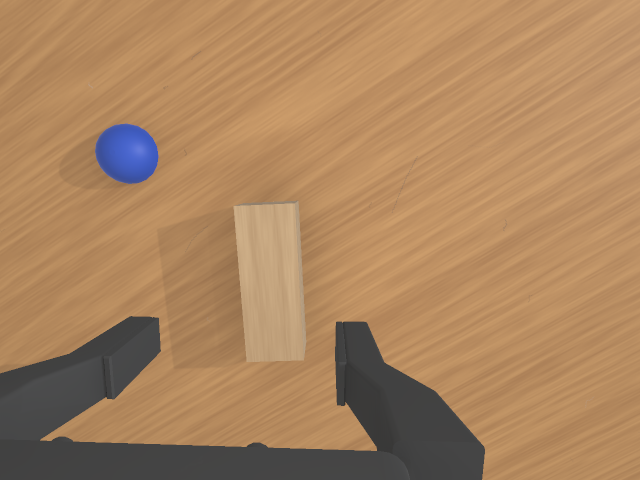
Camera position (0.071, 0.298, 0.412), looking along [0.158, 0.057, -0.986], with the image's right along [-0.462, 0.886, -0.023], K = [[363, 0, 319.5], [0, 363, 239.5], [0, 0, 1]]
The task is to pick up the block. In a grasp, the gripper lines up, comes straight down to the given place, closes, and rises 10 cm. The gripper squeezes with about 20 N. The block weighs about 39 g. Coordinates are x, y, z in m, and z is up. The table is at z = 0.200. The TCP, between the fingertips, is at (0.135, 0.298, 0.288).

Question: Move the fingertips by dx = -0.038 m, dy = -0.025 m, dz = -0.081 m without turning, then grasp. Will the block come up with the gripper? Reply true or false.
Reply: true

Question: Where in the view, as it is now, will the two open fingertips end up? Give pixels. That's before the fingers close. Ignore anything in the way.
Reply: (212, 198) and (325, 200)

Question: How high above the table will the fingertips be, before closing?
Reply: 0.007 m

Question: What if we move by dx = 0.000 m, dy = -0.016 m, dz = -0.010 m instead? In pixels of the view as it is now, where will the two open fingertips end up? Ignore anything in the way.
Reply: (135, 305) and (299, 309)

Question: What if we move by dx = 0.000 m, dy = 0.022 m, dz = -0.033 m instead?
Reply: (235, 325) and (376, 328)
